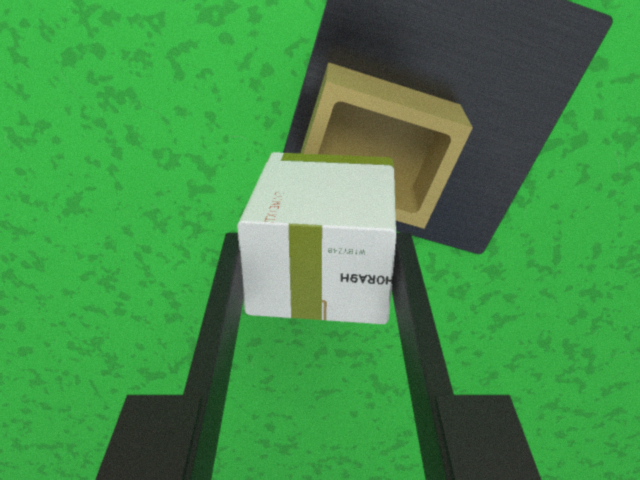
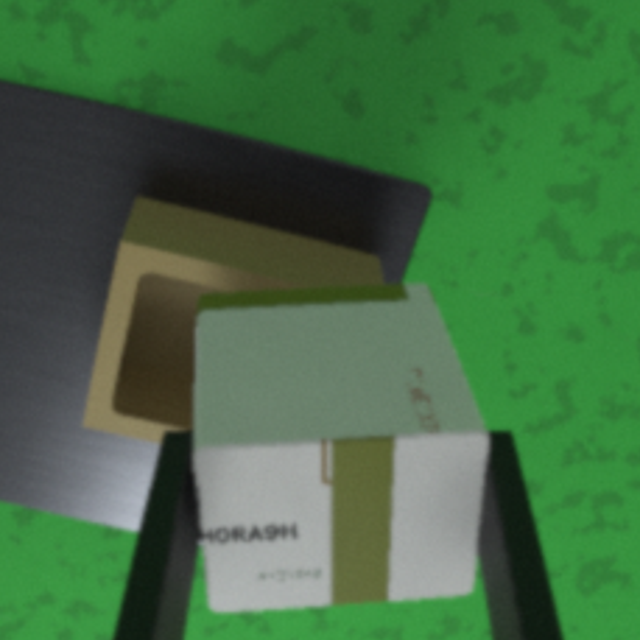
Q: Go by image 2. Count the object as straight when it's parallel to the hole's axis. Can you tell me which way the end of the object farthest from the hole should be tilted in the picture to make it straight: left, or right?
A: Left

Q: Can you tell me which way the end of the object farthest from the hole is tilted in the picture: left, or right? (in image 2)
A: Right

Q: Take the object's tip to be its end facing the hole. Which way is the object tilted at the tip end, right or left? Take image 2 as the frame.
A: Left

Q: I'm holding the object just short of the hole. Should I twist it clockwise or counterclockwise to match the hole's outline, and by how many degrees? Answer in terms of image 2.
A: Clockwise, 17 degrees.

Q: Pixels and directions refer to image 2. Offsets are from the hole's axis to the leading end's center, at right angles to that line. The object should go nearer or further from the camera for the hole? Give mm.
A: Further, 10.1 mm.

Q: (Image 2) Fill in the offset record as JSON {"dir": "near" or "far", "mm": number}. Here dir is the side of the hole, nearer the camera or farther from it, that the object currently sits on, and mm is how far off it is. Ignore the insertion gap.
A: {"dir": "near", "mm": 10.1}

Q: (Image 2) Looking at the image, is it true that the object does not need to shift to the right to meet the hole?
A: Yes

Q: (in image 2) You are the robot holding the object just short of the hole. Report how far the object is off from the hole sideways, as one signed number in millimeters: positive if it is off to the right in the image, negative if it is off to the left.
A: +18.5 mm

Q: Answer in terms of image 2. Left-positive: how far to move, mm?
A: 18.5 mm
